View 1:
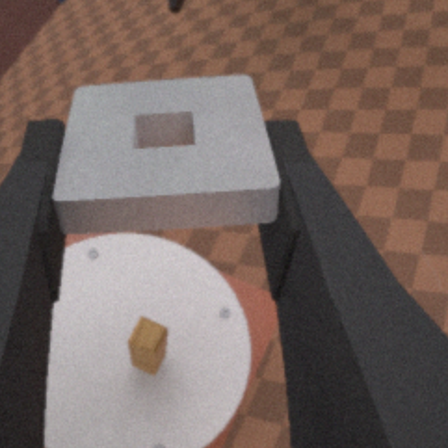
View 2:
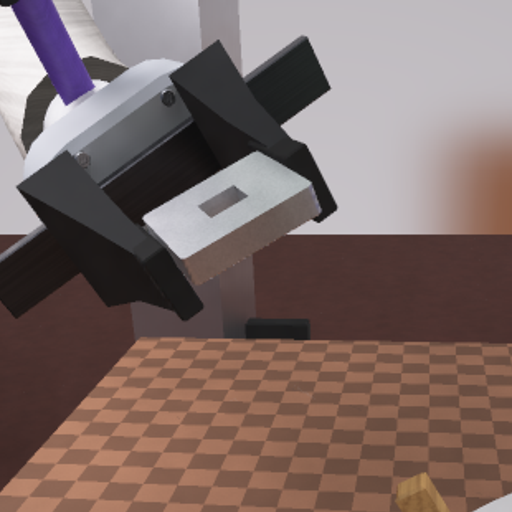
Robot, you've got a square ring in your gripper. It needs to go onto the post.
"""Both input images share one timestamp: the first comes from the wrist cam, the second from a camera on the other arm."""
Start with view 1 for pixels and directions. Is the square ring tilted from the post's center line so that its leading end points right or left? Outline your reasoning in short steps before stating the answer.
Leading end at (166, 163)
10 mm back along its center line: (162, 118)
If it were straight, that would be at (167, 132)
The difference has a component of 4.8 px left
At about 5.76 px/mm, that's 4.8 / 5.76 = 0.8 mm
Its back end leans asin(0.8 / 10) = 5° that way, so its leading end points right
Final answer: right
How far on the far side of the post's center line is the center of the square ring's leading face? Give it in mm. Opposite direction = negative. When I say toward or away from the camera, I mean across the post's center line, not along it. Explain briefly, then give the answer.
View 1: leading end at (166, 163), post at (148, 334)
View 2: leading end at (234, 228), post at (409, 484)
Let g be the gap along the axis, d the offset away from view 1's camera, and s the offset to the right in view 1
s ≈ 4.3 mm
In view 1 it looks 31.2 mm out along the axis: 0.25 g + 0.97 d - 0.04 s = 31.2
In view 2 it looks 78.9 mm out along the axis: 0.91 g - 0.4 d - 0.06 s = 78.9
Solving: g = 90.9 mm, d = 8.9 mm
Final answer: +8.9
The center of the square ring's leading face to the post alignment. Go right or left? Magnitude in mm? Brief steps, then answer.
Leading end at (166, 163), post at (148, 334)
Gap along the axis ≈ 90.6 mm
Pushed straight on, it lands at (161, 307)
Its miss has a component of 13.1 px right
Scale that way ≈ 3.07 px/mm
Offset = 13.1 / 3.07 = 4.3 mm
Final answer: left, 4.3 mm
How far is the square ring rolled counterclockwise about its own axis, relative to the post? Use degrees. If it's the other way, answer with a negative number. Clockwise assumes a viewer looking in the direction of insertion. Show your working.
Across its leading end, its midline runs from (71, 169) to (262, 156)
Matched to the post, that would run from (85, 143) to (258, 185)
So it's rolled about 27° counterclockwise
Final answer: +27
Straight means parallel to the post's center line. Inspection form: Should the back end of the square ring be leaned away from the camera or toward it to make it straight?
The back end should be leaned 21° toward the camera.
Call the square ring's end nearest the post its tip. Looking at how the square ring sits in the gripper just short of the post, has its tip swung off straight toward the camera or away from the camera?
Its tip has swung 21° toward the camera.
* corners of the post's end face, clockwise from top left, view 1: (142, 318), (164, 328), (153, 350), (131, 339)
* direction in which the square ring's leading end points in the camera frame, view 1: [0.10, 0.79, 0.61]
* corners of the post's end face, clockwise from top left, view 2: (398, 483), (421, 472), (420, 485), (397, 496)
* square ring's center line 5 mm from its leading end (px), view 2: (226, 210)
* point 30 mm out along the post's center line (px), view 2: (358, 404)
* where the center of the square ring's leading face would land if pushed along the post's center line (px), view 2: (408, 501)
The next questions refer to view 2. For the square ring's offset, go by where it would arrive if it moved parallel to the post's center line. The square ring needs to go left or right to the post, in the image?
Right
